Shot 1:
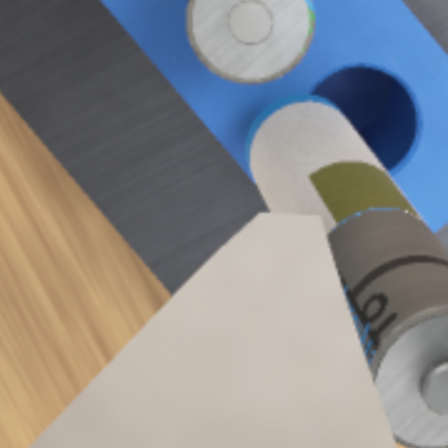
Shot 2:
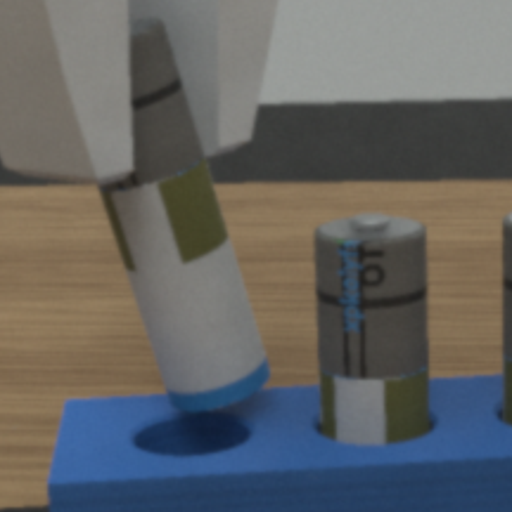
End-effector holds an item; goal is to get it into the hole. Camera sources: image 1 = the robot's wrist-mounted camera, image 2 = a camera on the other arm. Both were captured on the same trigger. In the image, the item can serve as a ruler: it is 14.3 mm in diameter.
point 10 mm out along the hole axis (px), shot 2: x=187, y=360
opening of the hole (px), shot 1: x=360, y=124
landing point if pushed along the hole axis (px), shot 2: x=222, y=410
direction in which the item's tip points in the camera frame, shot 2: [0.28, 0.89, 0.35]
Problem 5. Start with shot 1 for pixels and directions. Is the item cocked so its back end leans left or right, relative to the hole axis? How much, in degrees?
right, 8°
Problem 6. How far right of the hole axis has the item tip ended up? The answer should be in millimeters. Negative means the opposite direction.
-9
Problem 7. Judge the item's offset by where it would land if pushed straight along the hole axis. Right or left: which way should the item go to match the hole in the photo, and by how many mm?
Right, 9 mm
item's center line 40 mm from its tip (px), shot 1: x=404, y=316
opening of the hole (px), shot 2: x=191, y=432
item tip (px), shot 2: x=220, y=388
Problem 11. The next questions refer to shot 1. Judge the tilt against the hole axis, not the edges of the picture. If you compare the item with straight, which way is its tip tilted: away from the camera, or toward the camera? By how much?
Toward the camera, 11 degrees
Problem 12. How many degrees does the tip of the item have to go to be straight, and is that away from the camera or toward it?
11°, away from the camera
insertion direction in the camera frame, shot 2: [0.05, 0.95, 0.30]
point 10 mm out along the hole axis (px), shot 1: x=370, y=145
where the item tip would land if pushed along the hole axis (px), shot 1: x=295, y=137
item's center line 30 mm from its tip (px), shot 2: x=155, y=183
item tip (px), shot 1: x=297, y=143
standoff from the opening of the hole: 3 mm
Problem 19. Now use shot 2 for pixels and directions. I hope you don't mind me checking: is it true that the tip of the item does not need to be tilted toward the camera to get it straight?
No
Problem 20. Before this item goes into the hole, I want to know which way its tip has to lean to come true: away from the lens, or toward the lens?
Toward the lens
